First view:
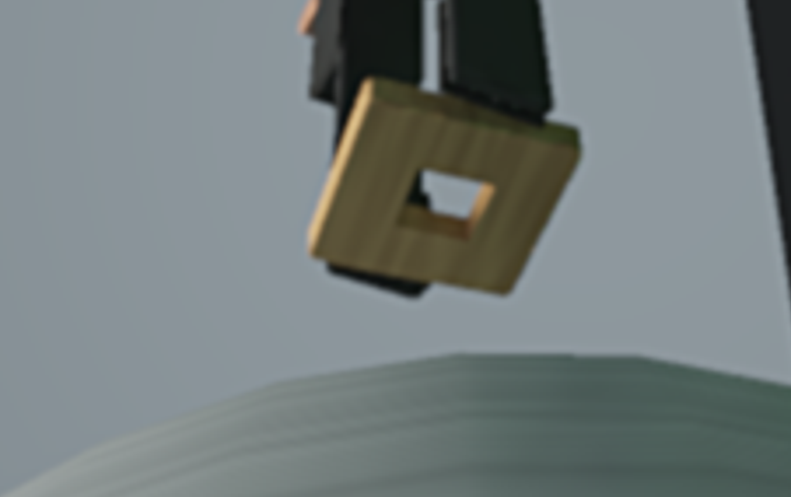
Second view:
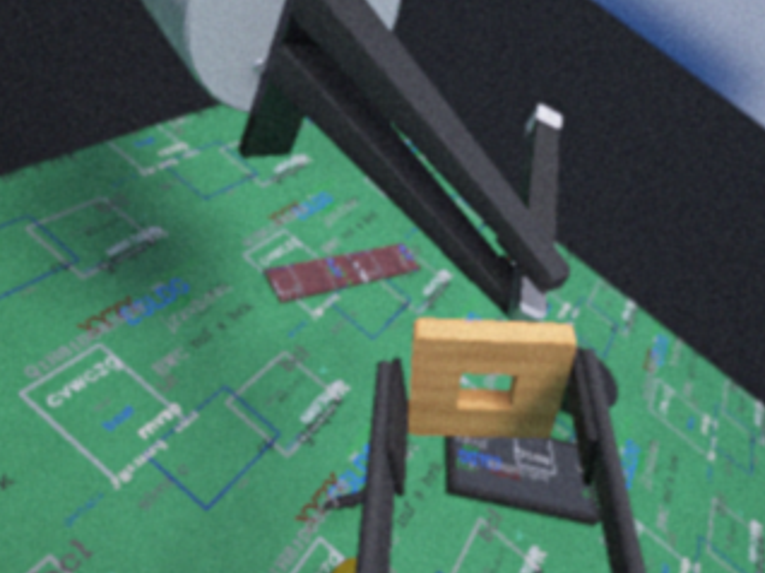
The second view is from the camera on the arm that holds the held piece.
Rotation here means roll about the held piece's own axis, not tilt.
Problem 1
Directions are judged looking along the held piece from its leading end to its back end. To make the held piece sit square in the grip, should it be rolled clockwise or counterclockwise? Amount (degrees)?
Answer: clockwise, 8.3°
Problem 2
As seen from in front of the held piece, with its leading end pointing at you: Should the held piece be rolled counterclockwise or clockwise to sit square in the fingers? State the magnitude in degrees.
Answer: clockwise, 8.3°
